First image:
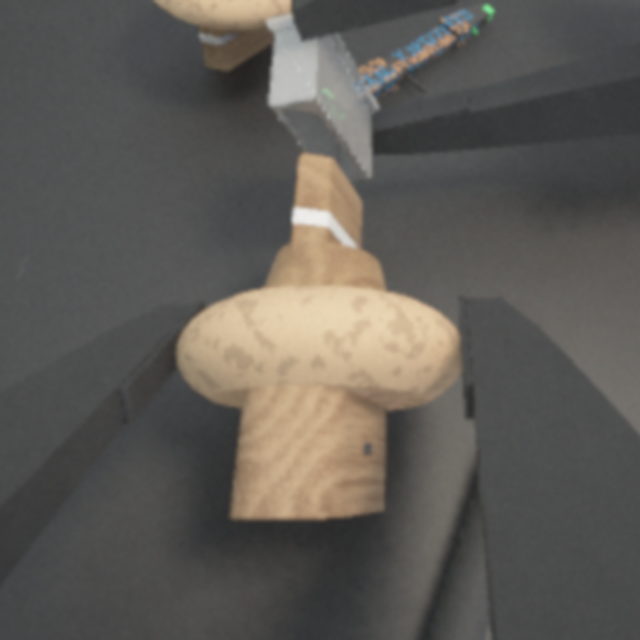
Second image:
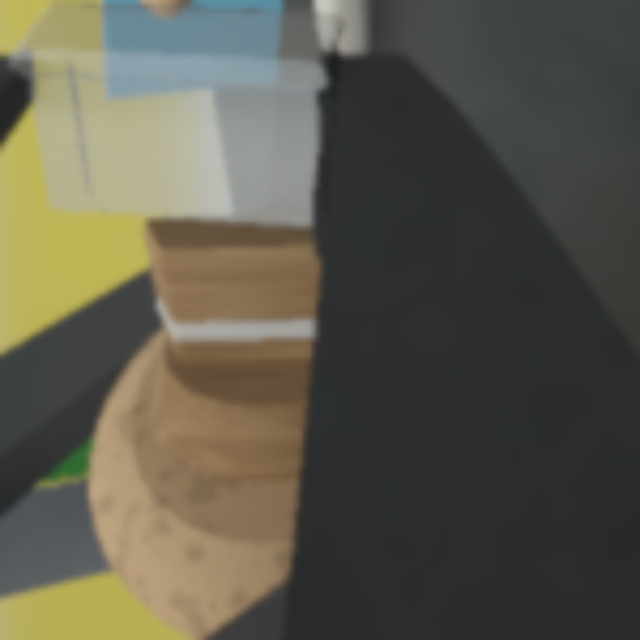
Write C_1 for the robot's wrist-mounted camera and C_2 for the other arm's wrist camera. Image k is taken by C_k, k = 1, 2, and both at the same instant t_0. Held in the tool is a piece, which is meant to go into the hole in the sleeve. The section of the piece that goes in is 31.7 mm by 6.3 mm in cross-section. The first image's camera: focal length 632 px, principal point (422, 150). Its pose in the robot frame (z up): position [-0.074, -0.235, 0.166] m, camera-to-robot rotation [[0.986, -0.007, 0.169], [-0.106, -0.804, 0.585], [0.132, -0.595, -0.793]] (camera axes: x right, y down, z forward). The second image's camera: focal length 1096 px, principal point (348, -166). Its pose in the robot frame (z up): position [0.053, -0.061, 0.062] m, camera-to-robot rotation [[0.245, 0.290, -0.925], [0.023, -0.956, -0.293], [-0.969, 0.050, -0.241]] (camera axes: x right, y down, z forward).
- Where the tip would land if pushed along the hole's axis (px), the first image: (336, 162)
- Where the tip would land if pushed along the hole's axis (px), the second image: (249, 196)
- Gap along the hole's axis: 5.4 mm

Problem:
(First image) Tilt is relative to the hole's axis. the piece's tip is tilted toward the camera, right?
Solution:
yes
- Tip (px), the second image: (252, 230)
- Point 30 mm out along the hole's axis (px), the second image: (213, 368)
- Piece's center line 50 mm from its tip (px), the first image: (321, 415)
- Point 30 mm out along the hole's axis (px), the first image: (320, 272)
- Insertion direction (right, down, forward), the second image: [-0.04, -0.94, -0.35]
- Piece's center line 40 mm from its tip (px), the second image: (290, 441)
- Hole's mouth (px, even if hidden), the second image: (195, 193)
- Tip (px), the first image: (335, 182)
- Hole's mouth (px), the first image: (325, 146)

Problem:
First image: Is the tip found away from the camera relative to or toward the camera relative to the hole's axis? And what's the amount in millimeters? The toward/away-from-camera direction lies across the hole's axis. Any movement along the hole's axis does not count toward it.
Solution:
Away, 6.7 mm

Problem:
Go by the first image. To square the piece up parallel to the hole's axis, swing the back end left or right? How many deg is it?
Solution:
Right, 2°

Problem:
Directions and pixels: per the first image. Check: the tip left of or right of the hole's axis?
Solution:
Right

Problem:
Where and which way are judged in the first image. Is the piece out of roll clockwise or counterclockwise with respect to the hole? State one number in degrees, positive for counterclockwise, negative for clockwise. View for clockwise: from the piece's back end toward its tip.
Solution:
-4

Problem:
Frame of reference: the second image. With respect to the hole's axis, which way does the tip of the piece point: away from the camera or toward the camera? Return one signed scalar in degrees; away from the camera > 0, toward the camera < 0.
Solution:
-2
